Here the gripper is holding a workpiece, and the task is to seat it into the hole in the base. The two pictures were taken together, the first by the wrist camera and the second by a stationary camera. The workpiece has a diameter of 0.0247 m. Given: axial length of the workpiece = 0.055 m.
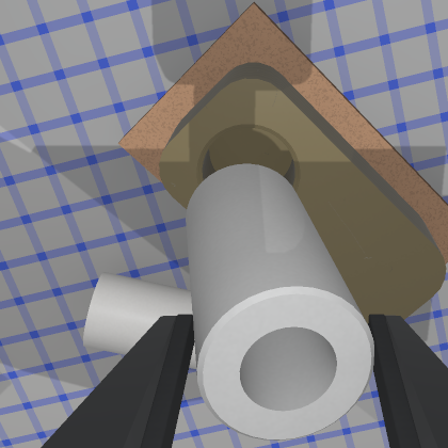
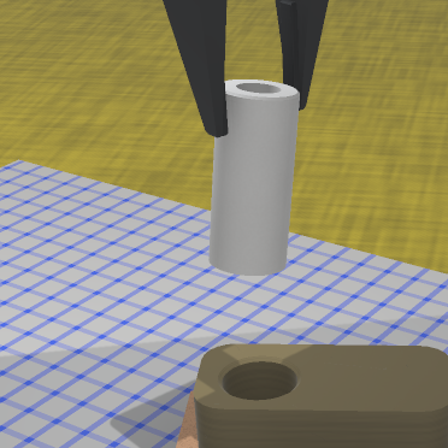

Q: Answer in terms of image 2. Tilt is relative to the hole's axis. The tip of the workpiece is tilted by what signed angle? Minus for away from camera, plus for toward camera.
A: +6°
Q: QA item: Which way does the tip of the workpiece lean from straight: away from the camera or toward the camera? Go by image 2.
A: The tip leans 6° toward the camera.
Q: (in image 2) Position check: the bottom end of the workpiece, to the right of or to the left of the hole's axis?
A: Left
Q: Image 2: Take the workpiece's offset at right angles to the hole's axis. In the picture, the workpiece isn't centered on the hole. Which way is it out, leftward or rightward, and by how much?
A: Leftward, 1.9 mm
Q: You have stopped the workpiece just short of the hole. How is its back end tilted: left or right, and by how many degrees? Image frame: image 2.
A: Right, 7°
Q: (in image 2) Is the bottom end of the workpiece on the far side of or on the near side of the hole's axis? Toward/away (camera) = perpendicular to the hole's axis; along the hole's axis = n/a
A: Far side
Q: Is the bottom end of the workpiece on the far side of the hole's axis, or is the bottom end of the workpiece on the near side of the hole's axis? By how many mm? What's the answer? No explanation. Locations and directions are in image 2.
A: Far side, 3.6 mm
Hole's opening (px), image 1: (248, 174)
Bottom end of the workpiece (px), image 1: (244, 219)
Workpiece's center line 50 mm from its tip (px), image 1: (283, 351)
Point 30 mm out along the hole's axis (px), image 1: (243, 216)
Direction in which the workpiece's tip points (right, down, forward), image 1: [-0.17, -0.35, 0.92]
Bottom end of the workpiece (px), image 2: (247, 261)
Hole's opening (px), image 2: (259, 377)
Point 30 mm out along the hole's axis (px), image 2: (255, 298)
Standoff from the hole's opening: 41.2 mm
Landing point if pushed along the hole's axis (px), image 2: (253, 372)
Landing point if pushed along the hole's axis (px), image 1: (251, 160)
